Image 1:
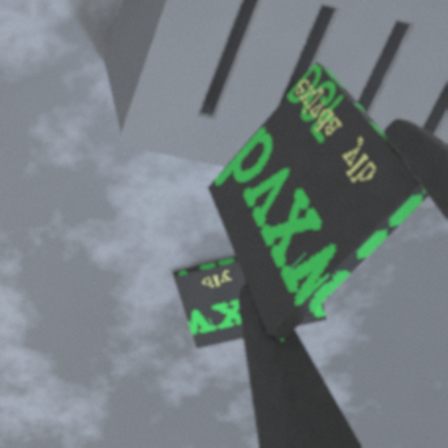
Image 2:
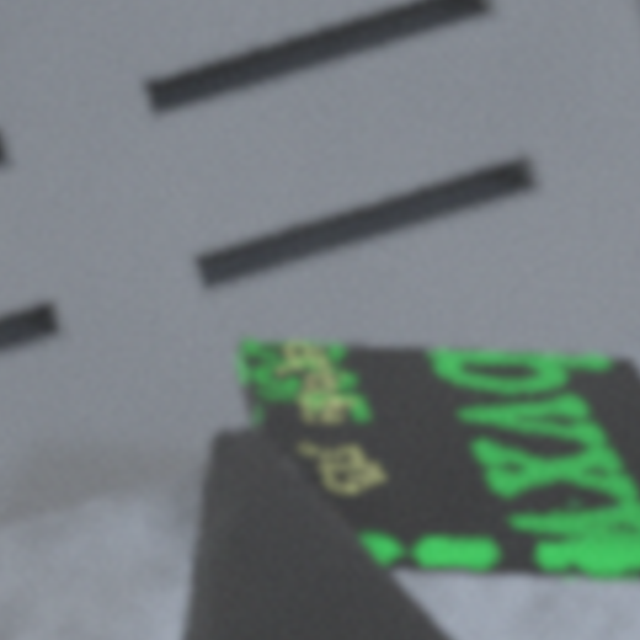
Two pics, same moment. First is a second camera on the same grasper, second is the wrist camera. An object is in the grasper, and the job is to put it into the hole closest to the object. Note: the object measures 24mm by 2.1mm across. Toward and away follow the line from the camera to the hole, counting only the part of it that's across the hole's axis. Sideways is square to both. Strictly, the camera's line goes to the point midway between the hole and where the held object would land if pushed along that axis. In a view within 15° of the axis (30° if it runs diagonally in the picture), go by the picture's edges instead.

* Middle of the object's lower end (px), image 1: (265, 129)
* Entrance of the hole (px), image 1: (229, 55)
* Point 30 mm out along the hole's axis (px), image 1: (279, 147)
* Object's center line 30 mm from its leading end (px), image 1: (341, 255)
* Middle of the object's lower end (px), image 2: (433, 363)
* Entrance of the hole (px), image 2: (366, 224)
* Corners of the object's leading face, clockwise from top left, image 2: (238, 338), (630, 356), (626, 389), (236, 371)
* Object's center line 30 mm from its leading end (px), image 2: (519, 544)
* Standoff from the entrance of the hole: 28 mm
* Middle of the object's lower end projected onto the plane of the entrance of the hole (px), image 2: (357, 252)
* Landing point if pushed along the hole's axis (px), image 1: (222, 47)
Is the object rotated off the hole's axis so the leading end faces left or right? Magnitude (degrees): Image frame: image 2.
Right, 3°
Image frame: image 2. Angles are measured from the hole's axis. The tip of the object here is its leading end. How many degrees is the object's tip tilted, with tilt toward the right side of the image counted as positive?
3°
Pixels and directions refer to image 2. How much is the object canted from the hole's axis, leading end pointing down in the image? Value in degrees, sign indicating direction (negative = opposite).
-1
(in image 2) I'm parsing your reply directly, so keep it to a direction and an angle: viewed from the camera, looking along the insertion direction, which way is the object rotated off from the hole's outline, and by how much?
clockwise 20°
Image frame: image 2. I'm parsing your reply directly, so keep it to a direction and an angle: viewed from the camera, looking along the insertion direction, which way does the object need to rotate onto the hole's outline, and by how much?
counterclockwise 20°
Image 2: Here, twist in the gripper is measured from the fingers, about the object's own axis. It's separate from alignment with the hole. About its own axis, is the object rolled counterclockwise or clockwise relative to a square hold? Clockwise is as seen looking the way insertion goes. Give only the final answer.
Clockwise
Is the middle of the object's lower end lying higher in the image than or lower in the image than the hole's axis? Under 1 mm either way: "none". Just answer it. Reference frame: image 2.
Lower
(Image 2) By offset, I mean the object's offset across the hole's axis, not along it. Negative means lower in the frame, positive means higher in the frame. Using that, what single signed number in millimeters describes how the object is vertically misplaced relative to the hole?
-2 mm
